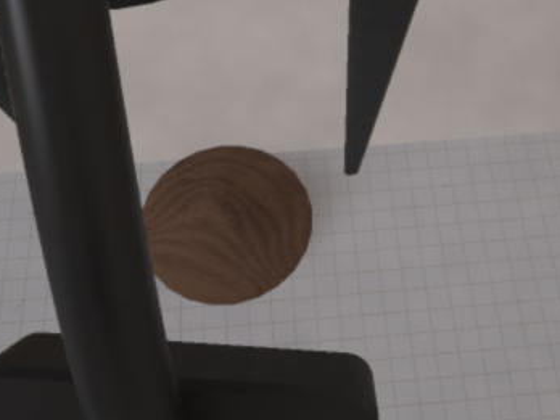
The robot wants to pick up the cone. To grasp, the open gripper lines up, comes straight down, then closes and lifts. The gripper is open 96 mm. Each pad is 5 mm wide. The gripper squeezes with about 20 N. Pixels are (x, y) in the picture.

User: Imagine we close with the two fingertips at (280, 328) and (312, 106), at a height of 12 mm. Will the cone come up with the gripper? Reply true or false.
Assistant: false
